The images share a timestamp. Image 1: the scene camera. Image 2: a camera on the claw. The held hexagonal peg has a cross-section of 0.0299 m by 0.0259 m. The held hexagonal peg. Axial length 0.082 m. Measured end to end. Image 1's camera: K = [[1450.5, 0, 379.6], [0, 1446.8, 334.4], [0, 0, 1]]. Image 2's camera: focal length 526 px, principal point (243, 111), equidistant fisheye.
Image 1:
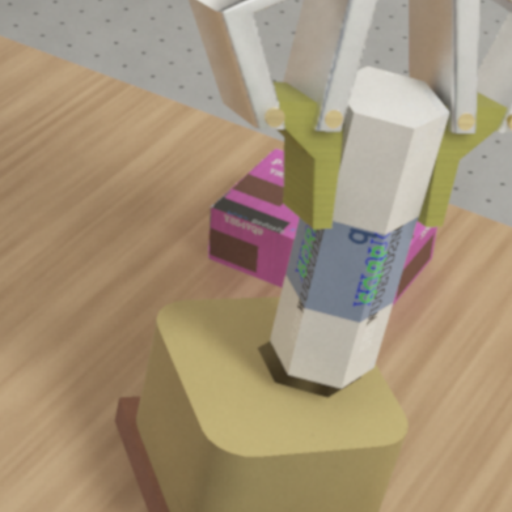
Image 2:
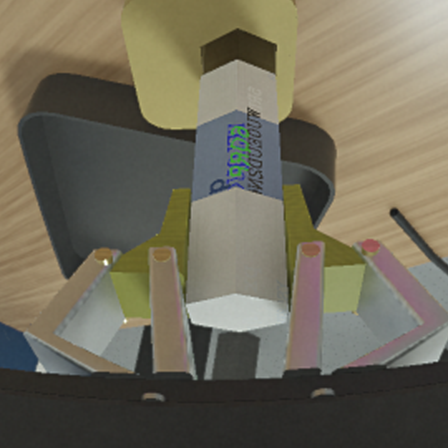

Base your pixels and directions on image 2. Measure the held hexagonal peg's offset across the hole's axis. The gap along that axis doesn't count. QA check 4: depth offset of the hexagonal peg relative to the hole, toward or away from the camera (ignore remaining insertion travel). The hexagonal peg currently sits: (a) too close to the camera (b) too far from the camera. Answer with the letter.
b
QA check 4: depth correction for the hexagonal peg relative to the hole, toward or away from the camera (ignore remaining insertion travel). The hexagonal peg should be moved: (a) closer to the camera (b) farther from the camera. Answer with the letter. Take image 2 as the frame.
a
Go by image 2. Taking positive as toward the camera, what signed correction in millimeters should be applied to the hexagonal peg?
+6 mm
